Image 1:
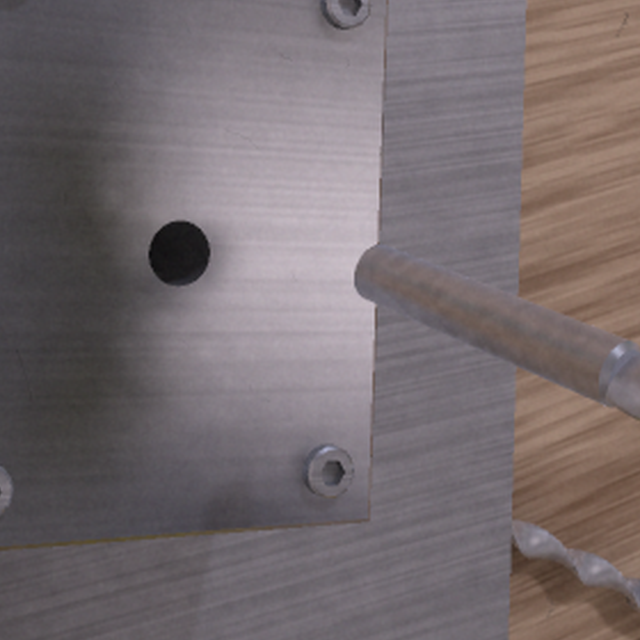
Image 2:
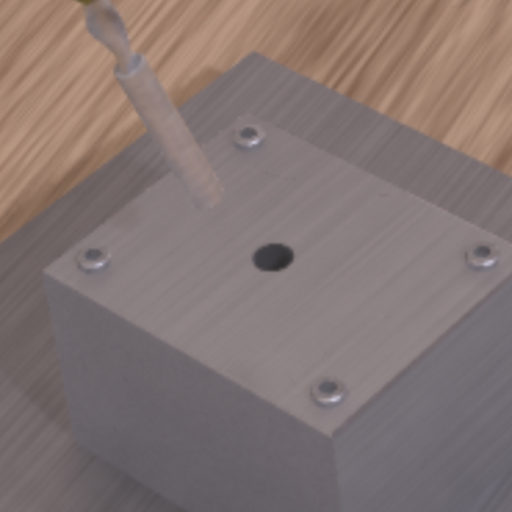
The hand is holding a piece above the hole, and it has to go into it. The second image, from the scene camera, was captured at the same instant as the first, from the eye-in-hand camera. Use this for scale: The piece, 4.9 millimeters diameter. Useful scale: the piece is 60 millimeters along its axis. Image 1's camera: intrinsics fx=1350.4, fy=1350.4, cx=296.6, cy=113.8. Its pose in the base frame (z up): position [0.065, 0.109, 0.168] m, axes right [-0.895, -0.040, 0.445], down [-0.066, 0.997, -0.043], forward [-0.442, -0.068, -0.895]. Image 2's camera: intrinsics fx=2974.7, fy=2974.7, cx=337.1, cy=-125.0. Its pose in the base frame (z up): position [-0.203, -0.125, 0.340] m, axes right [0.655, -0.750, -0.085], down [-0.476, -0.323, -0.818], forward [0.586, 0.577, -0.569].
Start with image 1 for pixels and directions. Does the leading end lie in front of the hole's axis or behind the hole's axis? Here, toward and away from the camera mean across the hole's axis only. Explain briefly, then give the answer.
Image 1: leading end at (372, 270), hole at (179, 253)
Image 2: leading end at (209, 199), hole at (273, 257)
Let g be the gap along the axis, d the offset away from image 1's camera, and s the offset downward in image 1
s ≈ -0.6 mm
In image 1 it looks 16.3 mm out along the axis: 0.37 g + 0.93 d + 0.01 s = 16.3
In image 2 it looks 9.2 mm out along the axis: 0.75 g - 0.4 d + 0.53 s = 9.2
Solving: g = 18.2 mm, d = 10.3 mm
Answer: behind
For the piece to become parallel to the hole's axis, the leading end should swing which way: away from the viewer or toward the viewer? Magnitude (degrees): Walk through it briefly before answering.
If it were straight, the piece would be seen about 30° from end-on
It's seen about 45° from end-on
Its tail end leans 45 - 30 = 15° away from the viewer, so its leading end points toward the viewer
Answer: away, 15°
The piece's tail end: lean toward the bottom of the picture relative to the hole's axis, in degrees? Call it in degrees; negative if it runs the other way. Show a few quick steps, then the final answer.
Leading end at (372, 270)
20 mm back along its center line: (550, 345)
If it were straight, that would be at (510, 287)
The difference has a component of 52.8 px toward the bottom of the picture
At about 13.9 px/mm, that's 52.8 / 13.9 = 3.8 mm
Its tail end leans asin(3.8 / 20) = 11° that way, so its leading end points toward the top of the picture
Answer: 11
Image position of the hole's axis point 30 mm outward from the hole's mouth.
(329, 273)
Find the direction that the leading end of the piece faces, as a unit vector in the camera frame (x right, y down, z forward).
[-0.61, -0.18, 0.77]
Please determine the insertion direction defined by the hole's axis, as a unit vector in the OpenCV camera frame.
[-0.44, 0.04, 0.89]
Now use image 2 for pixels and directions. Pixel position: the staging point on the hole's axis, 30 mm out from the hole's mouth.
(252, 97)
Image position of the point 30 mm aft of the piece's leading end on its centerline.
(118, 47)
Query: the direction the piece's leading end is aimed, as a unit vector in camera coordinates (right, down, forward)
[0.39, 0.74, 0.55]
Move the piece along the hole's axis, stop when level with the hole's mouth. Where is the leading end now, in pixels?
(223, 295)
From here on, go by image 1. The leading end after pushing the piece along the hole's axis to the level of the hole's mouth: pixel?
(278, 259)
